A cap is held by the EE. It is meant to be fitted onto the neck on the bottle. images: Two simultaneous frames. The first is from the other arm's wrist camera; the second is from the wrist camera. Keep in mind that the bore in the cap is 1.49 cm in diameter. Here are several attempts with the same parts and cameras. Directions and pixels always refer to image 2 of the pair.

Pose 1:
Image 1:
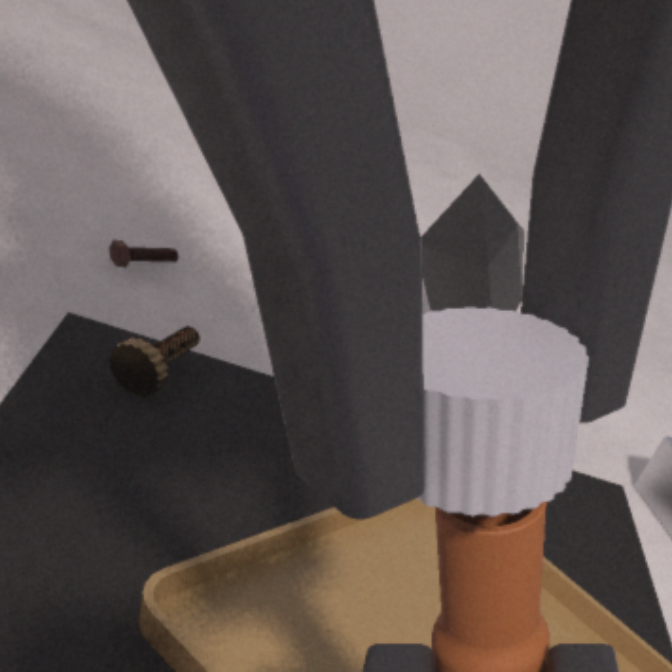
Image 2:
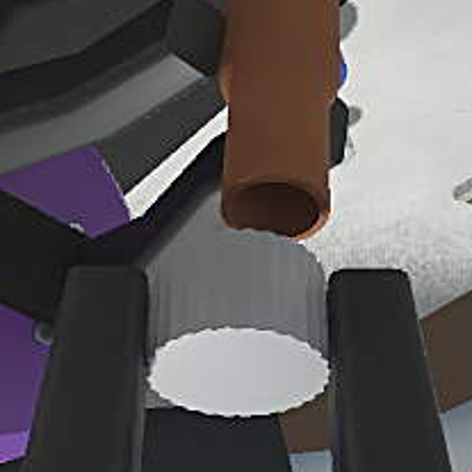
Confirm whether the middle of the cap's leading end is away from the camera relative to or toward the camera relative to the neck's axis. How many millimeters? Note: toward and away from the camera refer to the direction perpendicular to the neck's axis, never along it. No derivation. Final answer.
away, 2.7 mm
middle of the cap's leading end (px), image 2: (238,279)
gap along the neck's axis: 8.4 mm

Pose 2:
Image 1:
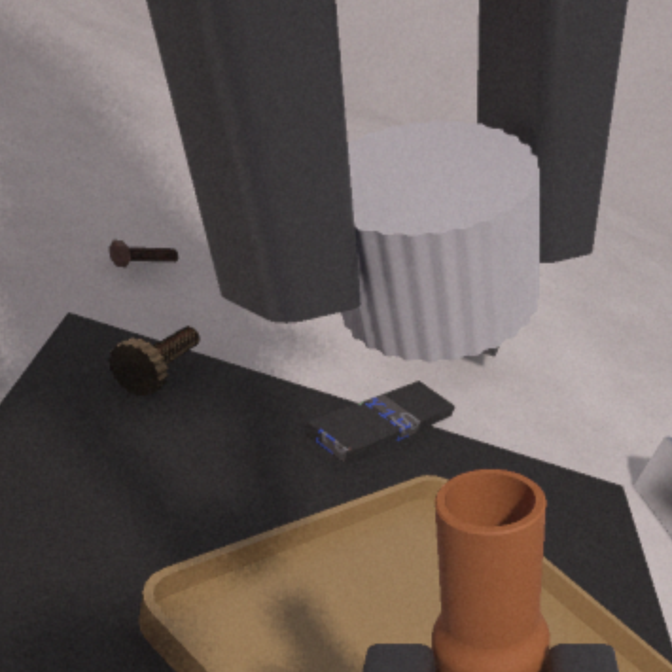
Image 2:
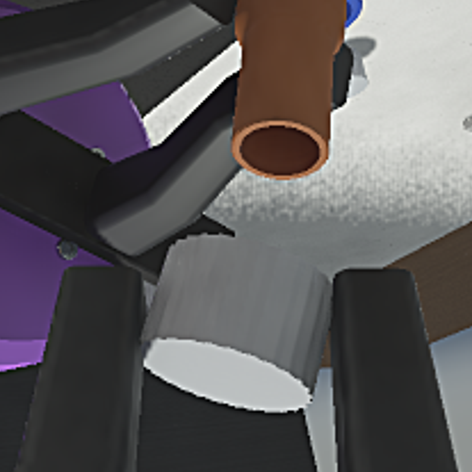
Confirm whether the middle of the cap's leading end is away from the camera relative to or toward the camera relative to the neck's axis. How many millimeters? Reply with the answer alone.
toward, 5.2 mm
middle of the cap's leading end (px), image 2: (251,277)
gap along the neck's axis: 23.1 mm
